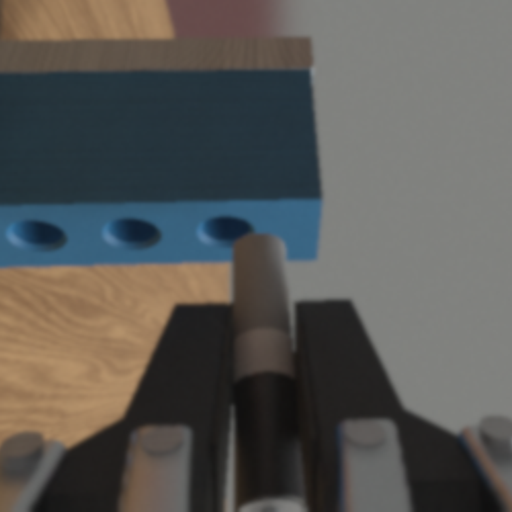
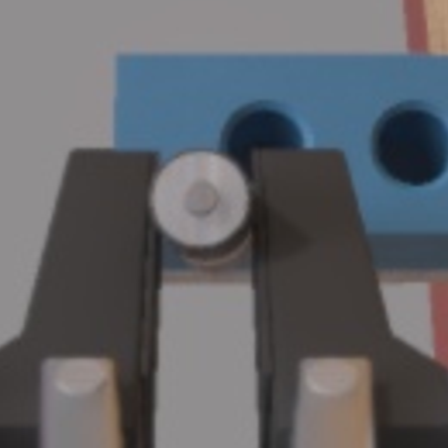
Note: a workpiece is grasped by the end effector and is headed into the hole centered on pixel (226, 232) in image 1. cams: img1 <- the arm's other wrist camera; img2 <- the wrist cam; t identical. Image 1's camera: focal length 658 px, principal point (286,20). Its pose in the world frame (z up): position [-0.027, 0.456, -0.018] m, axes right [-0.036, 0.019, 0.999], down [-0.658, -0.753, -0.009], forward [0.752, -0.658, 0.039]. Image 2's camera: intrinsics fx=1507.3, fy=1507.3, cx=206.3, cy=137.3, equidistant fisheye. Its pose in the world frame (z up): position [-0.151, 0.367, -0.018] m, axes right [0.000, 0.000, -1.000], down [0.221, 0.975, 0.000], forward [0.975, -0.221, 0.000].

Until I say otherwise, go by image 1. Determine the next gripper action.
Swing the workpiece's back end 5° further from the camera, pivoting on its tip. Shift the workpiece 6.9 mm to the left and 14.5 mm further from the camera. Then guide it straight in.
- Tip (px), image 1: (258,247)
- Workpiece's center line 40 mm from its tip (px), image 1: (268,480)
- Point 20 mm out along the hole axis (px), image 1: (222,321)
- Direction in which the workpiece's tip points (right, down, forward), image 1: [-0.07, -0.59, 0.80]
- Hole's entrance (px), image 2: (266,145)
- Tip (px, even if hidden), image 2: (213,232)
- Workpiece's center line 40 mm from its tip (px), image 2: (201,202)
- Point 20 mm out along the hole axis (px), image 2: (272,111)
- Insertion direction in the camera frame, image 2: [0.00, 0.22, 0.98]
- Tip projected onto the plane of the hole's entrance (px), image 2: (213,246)
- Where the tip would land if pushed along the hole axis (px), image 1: (258,195)
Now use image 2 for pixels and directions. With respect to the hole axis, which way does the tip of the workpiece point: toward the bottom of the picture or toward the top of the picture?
Up
